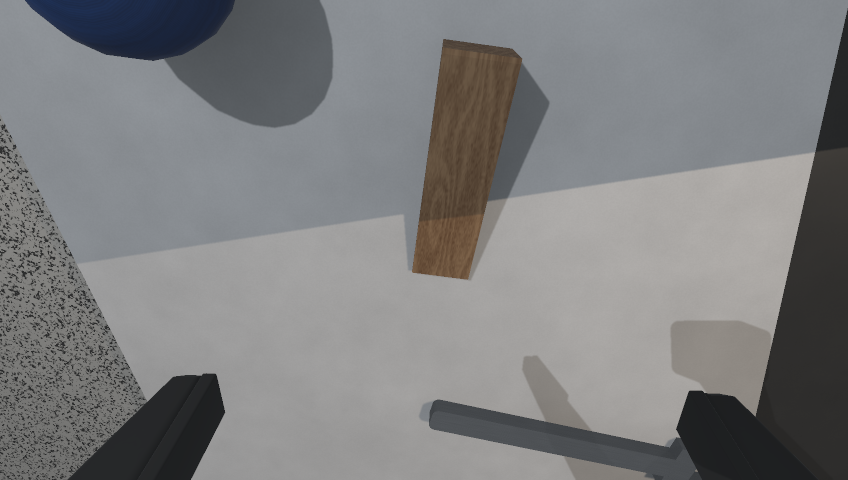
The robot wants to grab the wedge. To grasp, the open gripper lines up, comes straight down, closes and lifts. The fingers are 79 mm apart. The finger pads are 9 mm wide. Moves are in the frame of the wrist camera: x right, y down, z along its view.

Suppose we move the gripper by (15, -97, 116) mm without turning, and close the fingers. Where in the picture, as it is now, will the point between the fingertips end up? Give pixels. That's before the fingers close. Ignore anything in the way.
(471, 67)

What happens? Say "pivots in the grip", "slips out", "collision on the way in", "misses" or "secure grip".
secure grip

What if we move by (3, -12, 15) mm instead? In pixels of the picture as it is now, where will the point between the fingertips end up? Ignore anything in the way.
(457, 315)

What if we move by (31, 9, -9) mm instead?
(652, 478)

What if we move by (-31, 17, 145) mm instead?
(366, 337)

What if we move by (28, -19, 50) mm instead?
(544, 273)

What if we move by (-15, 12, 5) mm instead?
(365, 458)

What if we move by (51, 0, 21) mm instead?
(680, 368)

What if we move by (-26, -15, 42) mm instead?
(339, 290)
